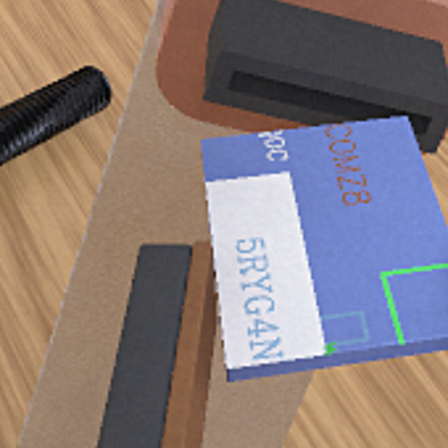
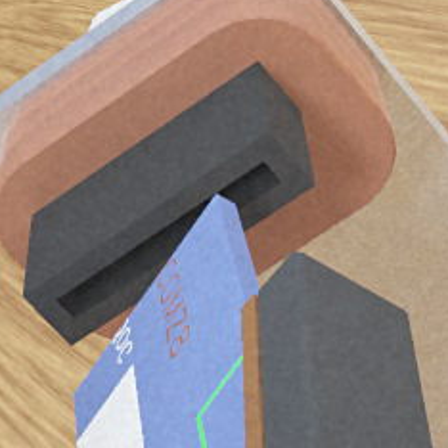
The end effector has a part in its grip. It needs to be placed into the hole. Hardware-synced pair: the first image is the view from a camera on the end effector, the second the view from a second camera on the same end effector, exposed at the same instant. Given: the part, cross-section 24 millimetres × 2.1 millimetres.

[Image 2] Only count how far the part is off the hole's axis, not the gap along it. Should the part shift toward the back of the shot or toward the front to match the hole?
Toward the front
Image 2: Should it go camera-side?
Yes.
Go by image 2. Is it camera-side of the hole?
No.
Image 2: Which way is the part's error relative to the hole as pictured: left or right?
Left
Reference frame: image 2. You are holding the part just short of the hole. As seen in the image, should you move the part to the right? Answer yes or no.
Yes
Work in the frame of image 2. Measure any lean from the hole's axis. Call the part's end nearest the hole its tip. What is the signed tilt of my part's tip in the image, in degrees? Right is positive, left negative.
-5°
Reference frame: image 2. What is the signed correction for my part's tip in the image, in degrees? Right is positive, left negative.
5°
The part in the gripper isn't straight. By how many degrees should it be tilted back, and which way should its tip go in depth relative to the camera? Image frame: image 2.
5°, tip toward the camera
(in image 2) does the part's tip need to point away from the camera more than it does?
no
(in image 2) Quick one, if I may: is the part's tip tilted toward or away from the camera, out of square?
Away
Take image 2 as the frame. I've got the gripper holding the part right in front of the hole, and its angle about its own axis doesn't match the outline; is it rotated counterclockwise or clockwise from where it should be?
It's rotated 19° counterclockwise from where it should be.
